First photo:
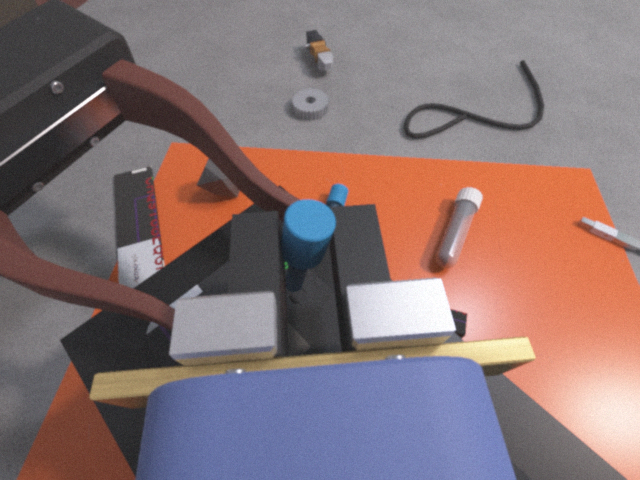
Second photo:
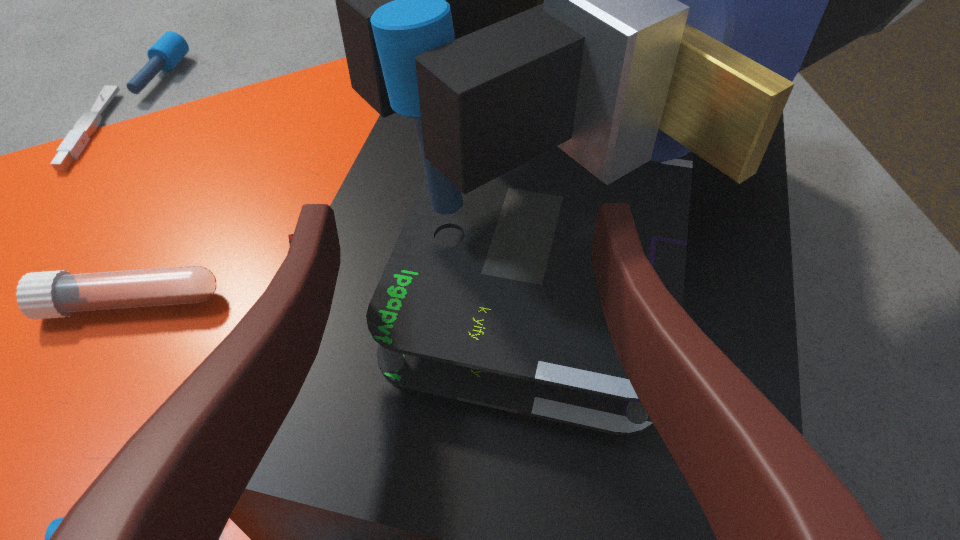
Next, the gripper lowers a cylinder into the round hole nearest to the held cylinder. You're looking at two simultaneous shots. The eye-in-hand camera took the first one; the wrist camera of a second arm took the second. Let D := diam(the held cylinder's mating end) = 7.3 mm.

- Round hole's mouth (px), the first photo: (297, 295)
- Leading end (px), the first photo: (293, 284)
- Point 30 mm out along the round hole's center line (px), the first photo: (292, 262)
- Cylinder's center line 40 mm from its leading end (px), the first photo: (307, 229)
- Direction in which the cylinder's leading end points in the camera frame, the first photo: [-0.17, 0.53, 0.83]
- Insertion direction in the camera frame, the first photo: [0.01, 0.53, 0.85]
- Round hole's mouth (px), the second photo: (449, 235)
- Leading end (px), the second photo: (447, 205)
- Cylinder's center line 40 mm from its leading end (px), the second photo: (415, 41)
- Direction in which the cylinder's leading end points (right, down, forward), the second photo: [0.12, 0.73, 0.67]
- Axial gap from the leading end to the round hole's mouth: 1.14 cm
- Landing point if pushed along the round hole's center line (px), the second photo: (450, 237)
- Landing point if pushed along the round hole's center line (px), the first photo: (295, 295)
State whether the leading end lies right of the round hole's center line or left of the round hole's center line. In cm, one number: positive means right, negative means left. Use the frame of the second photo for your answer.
0.03
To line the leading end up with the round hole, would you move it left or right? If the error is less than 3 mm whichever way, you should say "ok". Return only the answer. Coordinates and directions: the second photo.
ok
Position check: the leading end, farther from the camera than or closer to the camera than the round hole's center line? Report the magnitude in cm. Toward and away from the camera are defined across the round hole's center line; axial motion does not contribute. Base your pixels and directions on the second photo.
Closer, 0.10 cm
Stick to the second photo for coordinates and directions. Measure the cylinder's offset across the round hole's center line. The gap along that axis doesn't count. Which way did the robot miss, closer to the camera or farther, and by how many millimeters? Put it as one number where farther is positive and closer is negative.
-1.0 mm
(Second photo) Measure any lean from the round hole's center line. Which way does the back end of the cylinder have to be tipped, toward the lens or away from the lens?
Toward the lens
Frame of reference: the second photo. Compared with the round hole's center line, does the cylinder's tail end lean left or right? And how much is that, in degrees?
Left, 5°
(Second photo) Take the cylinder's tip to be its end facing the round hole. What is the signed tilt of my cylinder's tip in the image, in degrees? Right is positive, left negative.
5°
